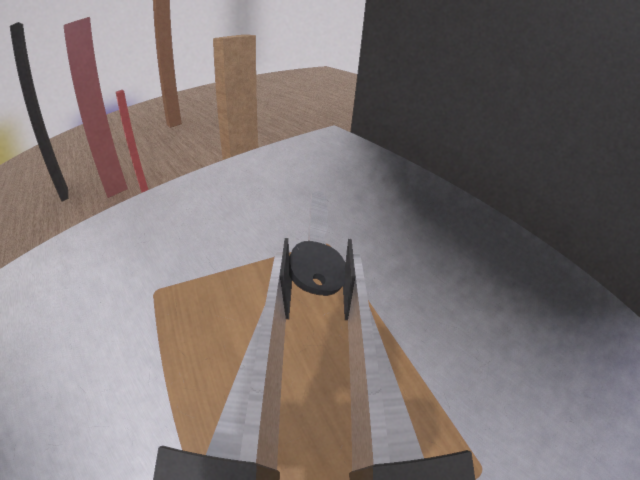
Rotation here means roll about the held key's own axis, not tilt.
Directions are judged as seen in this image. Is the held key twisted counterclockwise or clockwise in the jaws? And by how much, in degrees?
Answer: 20° clockwise

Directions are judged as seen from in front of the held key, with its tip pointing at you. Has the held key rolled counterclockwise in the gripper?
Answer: yes

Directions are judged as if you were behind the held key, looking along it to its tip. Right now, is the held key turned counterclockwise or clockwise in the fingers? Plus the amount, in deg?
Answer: 20° clockwise
